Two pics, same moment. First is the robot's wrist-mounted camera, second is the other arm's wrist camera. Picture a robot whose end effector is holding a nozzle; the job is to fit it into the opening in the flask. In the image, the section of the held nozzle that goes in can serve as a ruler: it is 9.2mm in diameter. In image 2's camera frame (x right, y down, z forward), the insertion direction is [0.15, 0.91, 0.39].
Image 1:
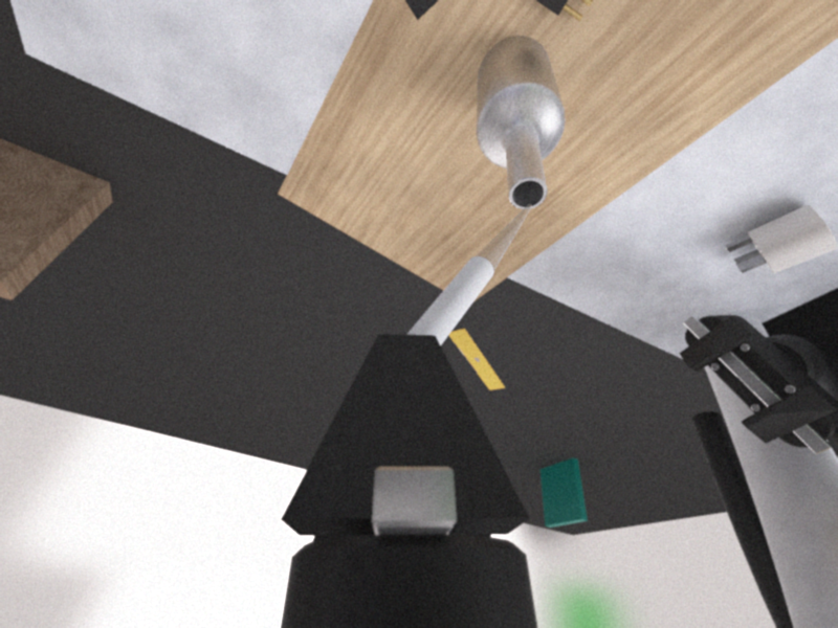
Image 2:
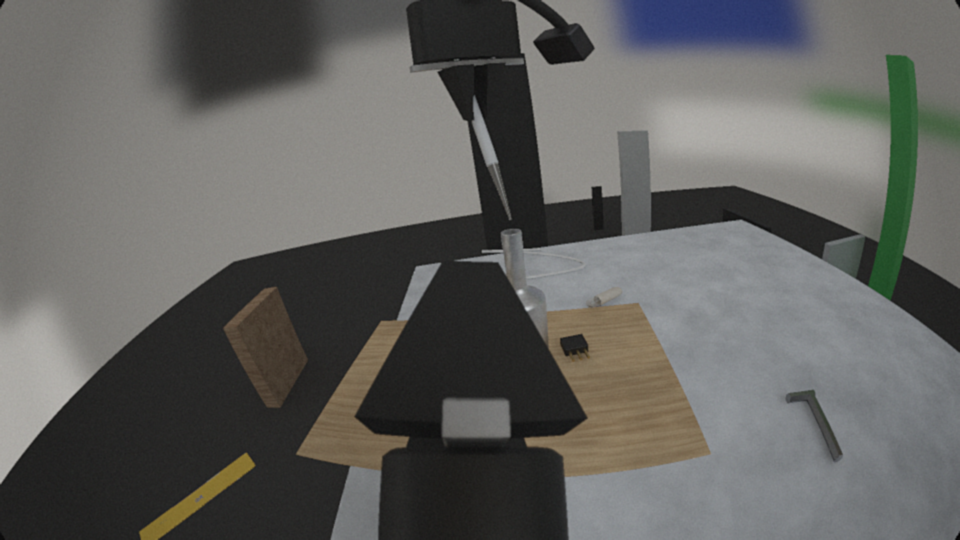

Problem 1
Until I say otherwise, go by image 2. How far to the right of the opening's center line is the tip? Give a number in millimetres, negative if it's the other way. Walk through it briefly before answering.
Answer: Tip at (510, 219), opening at (510, 231)
Gap along the axis ≈ 10.5 mm
Pushed straight in, it lands at (512, 231)
Its miss has a component of 1.2 px right
Scale that way ≈ 1.2 px/mm
Offset = 1.2 / 1.2 = 1.0 mm
=> 1.0

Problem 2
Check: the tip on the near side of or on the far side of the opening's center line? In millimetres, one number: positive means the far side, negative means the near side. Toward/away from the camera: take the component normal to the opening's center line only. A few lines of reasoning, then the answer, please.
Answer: Image 2: tip at (510, 219), opening at (510, 231)
Image 1: tip at (530, 205), opening at (527, 194)
Let g be the gap along the axis, d the offset away from image 2's camera, and s the offset to the right in image 2
s ≈ 1.0 mm
In image 2 it looks 10.2 mm out along the axis: 0.96 g + 0.3 d = 10.2
In image 1 it looks 5.0 mm out along the axis: 0.56 g - 0.63 d - 0.54 s = 5.0
Solving: g = 10.5 mm, d = 0.5 mm
=> 0.5

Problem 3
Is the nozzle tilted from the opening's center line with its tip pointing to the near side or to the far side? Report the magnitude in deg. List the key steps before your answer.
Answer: If it were straight, the nozzle would be seen about 75° from end-on
It's seen about 99° from end-on
Its back end leans 99 - 75 = 24° to the far side, so its tip points to the near side
=> near side, 24 deg

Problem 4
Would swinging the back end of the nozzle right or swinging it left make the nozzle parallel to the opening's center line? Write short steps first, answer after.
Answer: Tip at (510, 219)
50 mm back along its center line: (492, 164)
If it were straight, that would be at (502, 159)
The difference has a component of 10.9 px left
At about 1.22 px/mm, that's 10.9 / 1.22 = 8.9 mm
Its back end leans asin(8.9 / 50) = 10° that way, so its tip points right
=> right
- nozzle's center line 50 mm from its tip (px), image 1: (480, 268)
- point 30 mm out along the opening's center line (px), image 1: (533, 236)
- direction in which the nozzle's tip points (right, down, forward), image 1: [0.53, -0.62, 0.58]
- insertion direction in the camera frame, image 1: [0.11, -0.77, 0.63]
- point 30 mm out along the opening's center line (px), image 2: (506, 196)
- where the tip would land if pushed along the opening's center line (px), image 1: (528, 192)

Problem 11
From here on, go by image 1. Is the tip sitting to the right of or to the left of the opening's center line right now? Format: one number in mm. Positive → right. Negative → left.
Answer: 0.4
